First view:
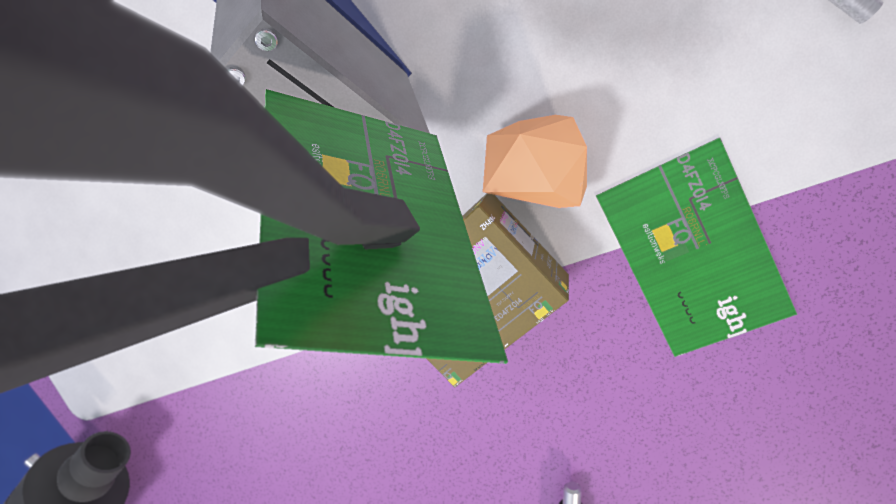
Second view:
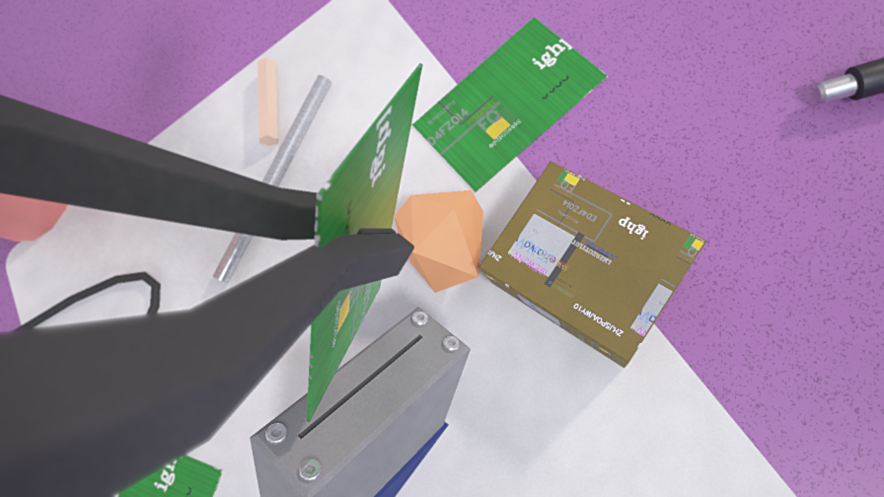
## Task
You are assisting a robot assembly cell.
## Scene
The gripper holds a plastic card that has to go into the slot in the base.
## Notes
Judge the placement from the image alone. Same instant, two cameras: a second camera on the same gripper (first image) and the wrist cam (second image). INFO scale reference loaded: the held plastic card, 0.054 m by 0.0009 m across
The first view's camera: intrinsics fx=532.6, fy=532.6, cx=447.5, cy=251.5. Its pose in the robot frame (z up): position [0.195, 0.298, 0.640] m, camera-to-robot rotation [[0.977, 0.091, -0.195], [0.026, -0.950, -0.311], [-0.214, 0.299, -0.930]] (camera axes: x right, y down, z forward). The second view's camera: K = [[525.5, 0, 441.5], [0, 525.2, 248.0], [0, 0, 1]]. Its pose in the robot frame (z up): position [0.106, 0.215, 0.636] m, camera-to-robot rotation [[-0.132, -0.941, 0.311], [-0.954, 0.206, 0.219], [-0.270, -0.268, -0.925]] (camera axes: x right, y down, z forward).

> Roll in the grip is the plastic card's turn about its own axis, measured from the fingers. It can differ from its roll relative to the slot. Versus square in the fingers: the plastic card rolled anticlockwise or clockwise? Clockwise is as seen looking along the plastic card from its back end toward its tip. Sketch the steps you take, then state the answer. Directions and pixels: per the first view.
Across its tip, its midline runs from [270, 91] to [432, 134]
Square in the fingers, that would run from [286, 61] to [414, 158]
So it's rolled about 24° anticlockwise
Final answer: anticlockwise
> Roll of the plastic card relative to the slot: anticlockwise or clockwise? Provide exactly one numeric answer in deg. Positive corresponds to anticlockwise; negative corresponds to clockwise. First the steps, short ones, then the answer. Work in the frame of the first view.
Across its tip, its midline runs from [270, 91] to [432, 134]
Matched to the slot, that would run from [286, 61] to [414, 158]
So it's rolled about 24° anticlockwise
Final answer: 24
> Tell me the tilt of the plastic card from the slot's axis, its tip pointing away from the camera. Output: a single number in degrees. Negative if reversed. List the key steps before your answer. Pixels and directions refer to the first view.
Tip at [357, 114]
50 mm back along its center line: [375, 229]
If it were straight, that would be at [383, 224]
The difference has a component of 3.9 px further from the camera
At about 2.97 px/mm, that's 3.9 / 2.97 = 1.3 mm
Its back end leans asin(1.3 / 50) = 1° that way, so its tip points nearer to the camera
Final answer: -1
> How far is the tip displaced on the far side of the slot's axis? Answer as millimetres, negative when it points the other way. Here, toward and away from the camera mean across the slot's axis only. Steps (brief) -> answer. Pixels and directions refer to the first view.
The first view: tip at [357, 114], slot at [339, 113]
The second view: tip at [347, 347], slot at [366, 381]
Let g be the gap along the axis, d the offset away from the first view's camera, and s the offset to the right in the first view
s ≈ 5.4 mm
In the first view it looks 1.0 mm out along the axis: 0.52 g + 0.85 d - 0.02 s = 1.0
In the second view it looks -7.3 mm across the axis (right is positive): 0.98 d - 0.21 s = -7.3
Solving: g = 12.4 mm, d = -6.3 mm
Final answer: -6.3
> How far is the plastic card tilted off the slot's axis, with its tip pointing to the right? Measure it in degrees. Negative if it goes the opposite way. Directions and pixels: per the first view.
2
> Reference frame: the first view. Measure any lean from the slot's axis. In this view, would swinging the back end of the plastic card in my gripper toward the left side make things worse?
Yes
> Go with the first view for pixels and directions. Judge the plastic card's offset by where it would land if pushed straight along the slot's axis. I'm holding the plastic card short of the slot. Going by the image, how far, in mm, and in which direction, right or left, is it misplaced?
5.4 mm, right
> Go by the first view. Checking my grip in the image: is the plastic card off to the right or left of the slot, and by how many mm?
Right, 5.4 mm
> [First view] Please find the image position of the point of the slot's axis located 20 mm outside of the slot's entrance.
[346, 148]
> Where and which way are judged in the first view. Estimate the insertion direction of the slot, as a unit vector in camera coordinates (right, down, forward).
[-0.24, -0.71, 0.67]
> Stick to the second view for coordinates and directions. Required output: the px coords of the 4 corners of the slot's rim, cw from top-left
[299, 434], [418, 335], [421, 338], [302, 437]
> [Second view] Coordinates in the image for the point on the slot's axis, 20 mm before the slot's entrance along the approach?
[371, 346]
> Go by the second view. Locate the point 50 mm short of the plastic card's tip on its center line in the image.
[362, 239]
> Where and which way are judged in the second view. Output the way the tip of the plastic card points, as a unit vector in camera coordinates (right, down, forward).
[-0.20, 0.68, 0.71]
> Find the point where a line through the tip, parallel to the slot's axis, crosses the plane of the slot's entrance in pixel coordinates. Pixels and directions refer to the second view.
[345, 369]
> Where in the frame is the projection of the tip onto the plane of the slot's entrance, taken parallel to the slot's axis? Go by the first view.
[352, 93]
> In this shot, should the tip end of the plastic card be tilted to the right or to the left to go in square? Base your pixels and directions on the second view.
It should be tilted to the right.
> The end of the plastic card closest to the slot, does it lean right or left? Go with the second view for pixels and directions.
It leans left.
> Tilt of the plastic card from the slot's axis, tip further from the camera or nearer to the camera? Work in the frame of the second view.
further
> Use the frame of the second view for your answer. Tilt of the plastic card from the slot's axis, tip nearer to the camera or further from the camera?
further
